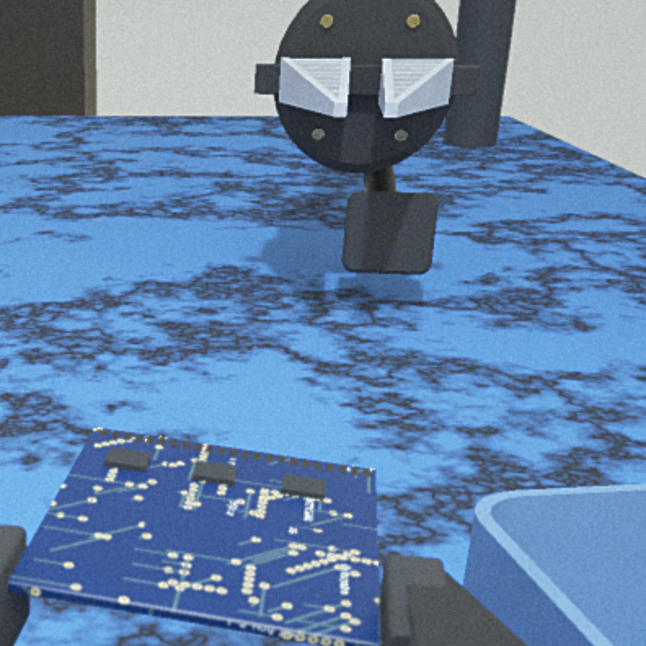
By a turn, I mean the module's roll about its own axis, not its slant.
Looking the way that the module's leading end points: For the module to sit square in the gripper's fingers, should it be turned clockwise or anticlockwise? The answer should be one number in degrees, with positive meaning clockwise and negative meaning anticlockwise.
-5
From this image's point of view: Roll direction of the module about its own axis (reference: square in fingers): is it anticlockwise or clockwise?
Clockwise
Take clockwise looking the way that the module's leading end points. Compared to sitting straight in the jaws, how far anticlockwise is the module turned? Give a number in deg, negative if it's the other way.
-5
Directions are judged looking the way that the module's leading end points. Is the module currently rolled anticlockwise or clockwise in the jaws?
Clockwise
